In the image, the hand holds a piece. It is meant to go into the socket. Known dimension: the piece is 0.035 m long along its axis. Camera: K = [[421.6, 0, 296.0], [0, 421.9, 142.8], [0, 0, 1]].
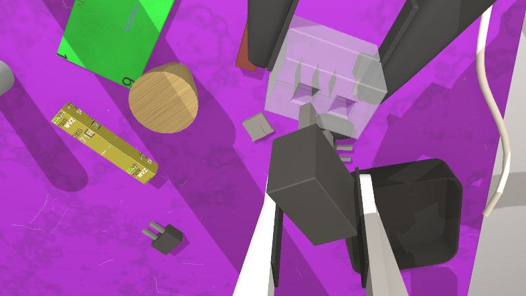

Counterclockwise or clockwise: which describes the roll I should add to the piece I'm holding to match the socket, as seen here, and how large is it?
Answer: Counterclockwise, 40.8°.
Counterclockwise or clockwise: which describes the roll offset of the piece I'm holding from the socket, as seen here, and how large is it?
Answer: Clockwise, 40.8°.
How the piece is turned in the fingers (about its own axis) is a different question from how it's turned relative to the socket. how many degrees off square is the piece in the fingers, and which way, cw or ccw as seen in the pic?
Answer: 26.4° ccw
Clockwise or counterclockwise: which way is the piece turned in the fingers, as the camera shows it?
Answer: counterclockwise
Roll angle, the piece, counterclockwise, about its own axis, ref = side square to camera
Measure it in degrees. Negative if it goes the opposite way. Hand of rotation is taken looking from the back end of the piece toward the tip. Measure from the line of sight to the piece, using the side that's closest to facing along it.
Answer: 28.0
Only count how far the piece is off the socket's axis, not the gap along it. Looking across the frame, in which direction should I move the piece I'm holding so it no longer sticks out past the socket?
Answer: To the right.
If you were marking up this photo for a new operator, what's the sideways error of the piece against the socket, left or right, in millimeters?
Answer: Left, 2 mm
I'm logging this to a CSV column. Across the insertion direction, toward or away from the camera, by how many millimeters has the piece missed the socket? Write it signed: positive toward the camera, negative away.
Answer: -5
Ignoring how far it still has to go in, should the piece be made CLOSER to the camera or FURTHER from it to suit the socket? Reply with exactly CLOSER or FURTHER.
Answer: CLOSER
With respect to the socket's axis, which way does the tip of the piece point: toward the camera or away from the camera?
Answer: toward
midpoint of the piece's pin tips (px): (316, 121)
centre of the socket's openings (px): (324, 101)
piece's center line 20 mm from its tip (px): (315, 170)
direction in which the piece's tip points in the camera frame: [0.05, -0.69, 0.72]
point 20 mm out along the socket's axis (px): (325, 145)
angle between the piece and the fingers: 2.9°
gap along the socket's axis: 3 mm
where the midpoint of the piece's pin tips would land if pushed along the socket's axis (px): (316, 115)
